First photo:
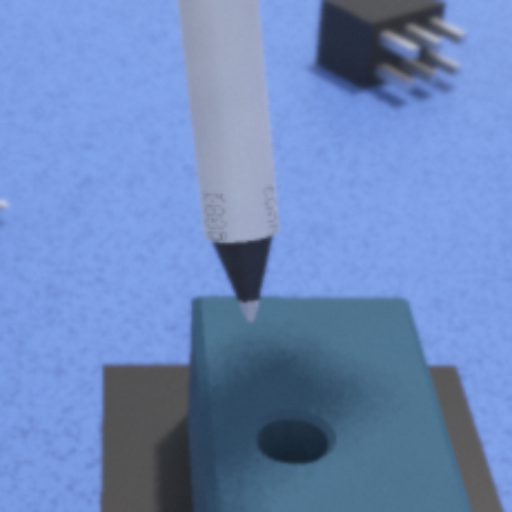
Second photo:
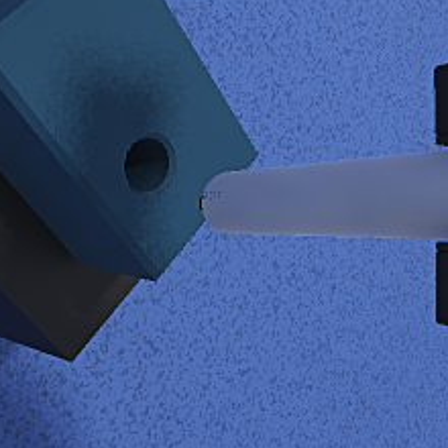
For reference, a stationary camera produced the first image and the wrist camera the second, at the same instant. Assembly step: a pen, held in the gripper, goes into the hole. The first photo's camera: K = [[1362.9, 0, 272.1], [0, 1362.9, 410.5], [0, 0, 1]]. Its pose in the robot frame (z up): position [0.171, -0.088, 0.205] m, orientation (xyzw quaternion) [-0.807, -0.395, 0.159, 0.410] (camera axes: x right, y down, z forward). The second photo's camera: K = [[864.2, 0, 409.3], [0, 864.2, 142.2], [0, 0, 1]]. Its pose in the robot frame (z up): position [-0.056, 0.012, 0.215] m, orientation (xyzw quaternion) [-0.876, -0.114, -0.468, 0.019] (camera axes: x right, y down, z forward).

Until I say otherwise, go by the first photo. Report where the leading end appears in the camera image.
[250, 320]
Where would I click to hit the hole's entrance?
[293, 436]
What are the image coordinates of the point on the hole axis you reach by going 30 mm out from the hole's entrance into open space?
[310, 265]
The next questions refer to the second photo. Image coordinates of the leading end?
[199, 204]
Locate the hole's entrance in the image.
[150, 165]
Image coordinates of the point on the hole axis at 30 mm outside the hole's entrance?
[261, 180]
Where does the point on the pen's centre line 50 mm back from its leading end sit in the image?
[356, 197]
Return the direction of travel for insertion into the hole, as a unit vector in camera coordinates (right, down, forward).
[-0.82, -0.07, 0.56]
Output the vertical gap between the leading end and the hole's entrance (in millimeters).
20.7 mm
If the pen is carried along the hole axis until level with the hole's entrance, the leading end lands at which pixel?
[125, 191]
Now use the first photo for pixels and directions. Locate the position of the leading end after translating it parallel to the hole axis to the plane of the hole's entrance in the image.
[242, 435]
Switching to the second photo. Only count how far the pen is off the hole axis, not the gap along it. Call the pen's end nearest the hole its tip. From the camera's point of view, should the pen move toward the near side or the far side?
Toward the far side.
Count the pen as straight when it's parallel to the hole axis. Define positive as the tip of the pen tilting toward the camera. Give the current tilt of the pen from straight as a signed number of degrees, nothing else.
-19.1
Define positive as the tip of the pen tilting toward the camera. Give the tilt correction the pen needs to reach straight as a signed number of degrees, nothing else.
19.1
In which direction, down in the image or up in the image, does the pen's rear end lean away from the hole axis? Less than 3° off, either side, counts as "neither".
up
